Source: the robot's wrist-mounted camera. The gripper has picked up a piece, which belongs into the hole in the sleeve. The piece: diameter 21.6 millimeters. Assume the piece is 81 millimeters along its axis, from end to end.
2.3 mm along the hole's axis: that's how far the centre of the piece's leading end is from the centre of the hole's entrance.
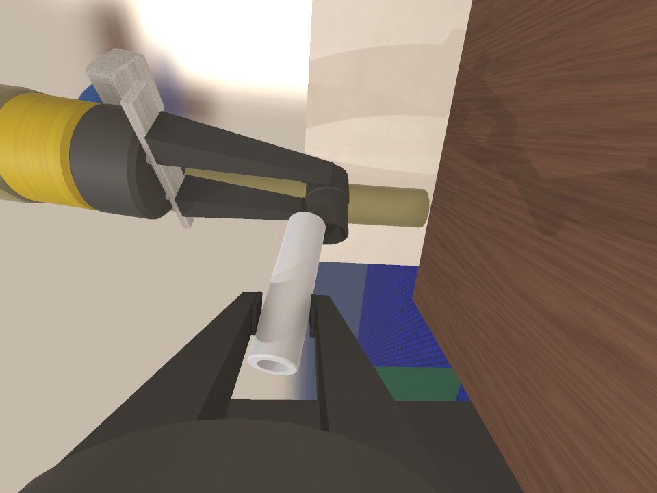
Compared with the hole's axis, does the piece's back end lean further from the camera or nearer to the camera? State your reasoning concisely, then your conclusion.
If it were straight, the piece would be seen about 56° from end-on
It's seen about 48° from end-on
Its back end leans 56 - 48 = 8° nearer to the camera, so its tip points further from the camera
Answer: nearer
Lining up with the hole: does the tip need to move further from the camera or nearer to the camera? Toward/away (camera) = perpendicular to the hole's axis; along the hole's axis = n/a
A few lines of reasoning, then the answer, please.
Tip at (307, 225), hole at (327, 234)
Gap along the axis ≈ 2.3 mm
Pushed straight in, it lands at (307, 222)
Its miss has a component of 11.6 px nearer to the camera
Scale that way ≈ 0.94 px/mm
Offset = 11.6 / 0.94 = 12.3 mm
Answer: further
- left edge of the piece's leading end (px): (288, 223)
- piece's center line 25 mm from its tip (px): (298, 259)
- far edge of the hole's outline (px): (327, 243)
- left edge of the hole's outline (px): (309, 233)
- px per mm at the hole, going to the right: 1.6
